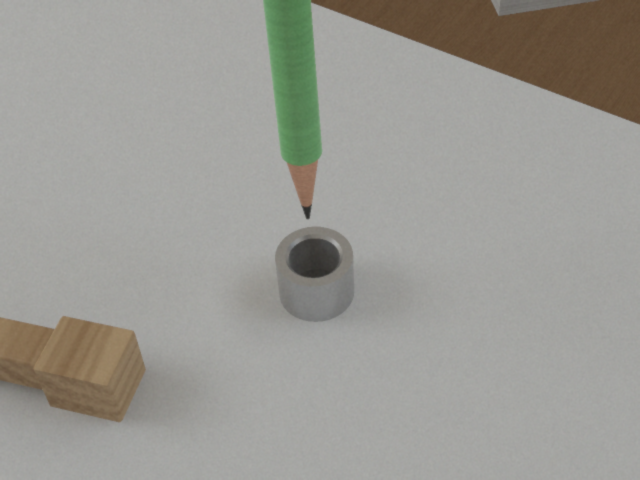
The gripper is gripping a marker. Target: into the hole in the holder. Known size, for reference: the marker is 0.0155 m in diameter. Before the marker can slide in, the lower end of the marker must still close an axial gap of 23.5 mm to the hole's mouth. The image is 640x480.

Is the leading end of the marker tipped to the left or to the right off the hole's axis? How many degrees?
right, 1 deg
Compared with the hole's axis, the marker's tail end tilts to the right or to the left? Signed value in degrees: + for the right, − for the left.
-1
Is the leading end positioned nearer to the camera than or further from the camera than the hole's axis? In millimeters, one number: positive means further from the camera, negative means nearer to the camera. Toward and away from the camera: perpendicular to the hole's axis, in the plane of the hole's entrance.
0
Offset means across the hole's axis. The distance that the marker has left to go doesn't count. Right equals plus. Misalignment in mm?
-1 mm
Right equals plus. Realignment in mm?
1 mm
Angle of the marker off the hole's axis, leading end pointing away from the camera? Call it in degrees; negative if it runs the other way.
-2
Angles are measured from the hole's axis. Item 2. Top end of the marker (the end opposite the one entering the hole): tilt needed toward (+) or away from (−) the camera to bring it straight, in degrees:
2°
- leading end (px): (307, 218)
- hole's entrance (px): (314, 255)
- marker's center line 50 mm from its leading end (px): (298, 121)
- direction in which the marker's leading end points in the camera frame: [0.06, 0.68, 0.73]
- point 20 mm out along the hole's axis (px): (311, 223)
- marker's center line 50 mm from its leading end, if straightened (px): (300, 124)
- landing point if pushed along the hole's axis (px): (311, 256)
